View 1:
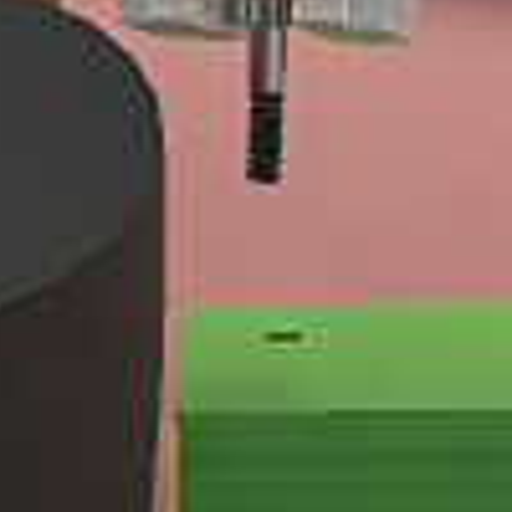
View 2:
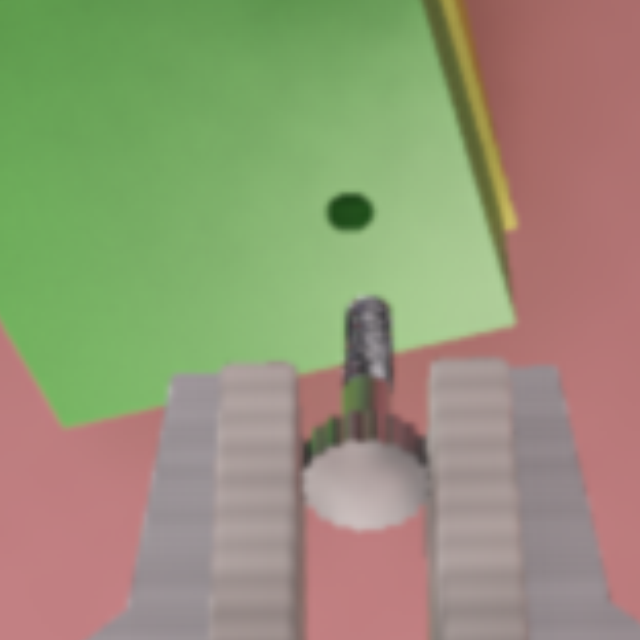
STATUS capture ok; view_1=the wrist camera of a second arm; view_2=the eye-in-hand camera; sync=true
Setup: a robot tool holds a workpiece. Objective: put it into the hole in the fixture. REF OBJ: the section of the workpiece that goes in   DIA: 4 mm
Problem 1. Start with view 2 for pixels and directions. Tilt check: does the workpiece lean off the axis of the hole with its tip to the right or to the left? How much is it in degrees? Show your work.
Tip at (369, 312)
10 mm back along its center line: (367, 395)
If it were straight, that would be at (370, 396)
The difference has a component of 3.2 px to the left
At about 12.91 px/mm, that's 3.2 / 12.91 = 0.2 mm
Its tail end leans asin(0.2 / 10) = 1° that way, so its tip points to the right
So: 1 degree right
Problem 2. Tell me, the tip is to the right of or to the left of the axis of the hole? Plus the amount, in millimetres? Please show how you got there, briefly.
Tip at (369, 312), hole at (350, 212)
Gap along the axis ≈ 17.6 mm
Pushed straight in, it lands at (366, 184)
Its miss has a component of 17.0 px to the right
Scale that way ≈ 11.14 px/mm
Offset = 17.0 / 11.14 = 1.5 mm
So: 1.5 mm right
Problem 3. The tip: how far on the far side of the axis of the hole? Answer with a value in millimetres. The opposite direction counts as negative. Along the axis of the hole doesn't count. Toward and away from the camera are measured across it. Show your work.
View 2: tip at (369, 312), hole at (350, 212)
View 1: tip at (263, 181), hole at (282, 336)
Let g be the gap along the axis, d the offset away from view 2's camera, and s the offset to the right in view 2
s ≈ 1.5 mm
In view 2 it looks 8.0 mm out along the axis: 0.59 g + 0.8 d - 0.01 s = 8.0
In view 1 it looks 16.5 mm out along the axis: 0.97 g + 0.24 d + 0.06 s = 16.5
Solving: g = 17.7 mm, d = -3.0 mm
So: -3.0
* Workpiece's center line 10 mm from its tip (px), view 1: (266, 86)
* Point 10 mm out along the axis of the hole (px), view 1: (283, 247)
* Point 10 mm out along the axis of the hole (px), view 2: (350, 282)
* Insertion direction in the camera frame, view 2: [0.02, -0.74, 0.68]
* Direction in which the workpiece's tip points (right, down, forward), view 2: [0.04, -0.73, 0.68]
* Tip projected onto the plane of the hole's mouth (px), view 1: (262, 342)
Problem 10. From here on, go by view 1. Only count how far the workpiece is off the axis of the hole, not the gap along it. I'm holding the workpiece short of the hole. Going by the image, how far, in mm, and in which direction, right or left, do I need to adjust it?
2.2 mm, right
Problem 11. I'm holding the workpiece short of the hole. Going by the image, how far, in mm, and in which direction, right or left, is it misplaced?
2.2 mm, left
